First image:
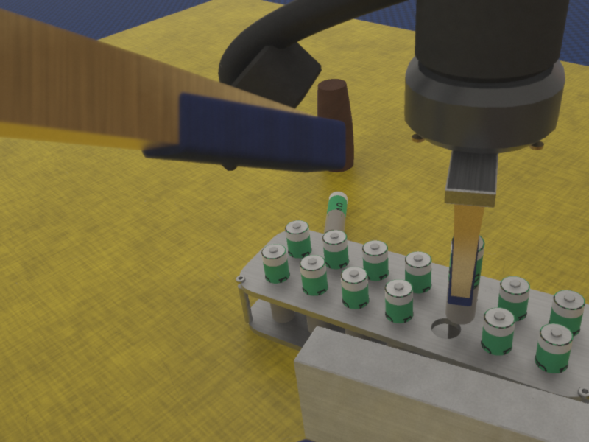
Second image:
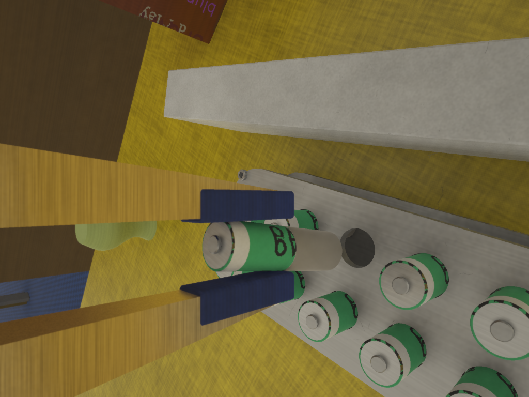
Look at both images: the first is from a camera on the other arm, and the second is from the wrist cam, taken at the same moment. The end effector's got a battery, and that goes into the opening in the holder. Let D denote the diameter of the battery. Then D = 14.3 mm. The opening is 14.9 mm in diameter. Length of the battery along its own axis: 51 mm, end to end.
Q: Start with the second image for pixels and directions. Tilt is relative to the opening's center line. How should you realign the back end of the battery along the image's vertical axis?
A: Tilt it down

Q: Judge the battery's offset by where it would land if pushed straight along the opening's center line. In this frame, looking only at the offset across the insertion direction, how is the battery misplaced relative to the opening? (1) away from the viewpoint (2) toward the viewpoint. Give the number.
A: 1

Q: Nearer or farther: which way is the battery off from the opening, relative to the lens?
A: Farther

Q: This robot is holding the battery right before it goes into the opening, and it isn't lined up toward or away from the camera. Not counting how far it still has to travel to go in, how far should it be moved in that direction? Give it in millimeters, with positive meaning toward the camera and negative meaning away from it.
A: +6.4 mm
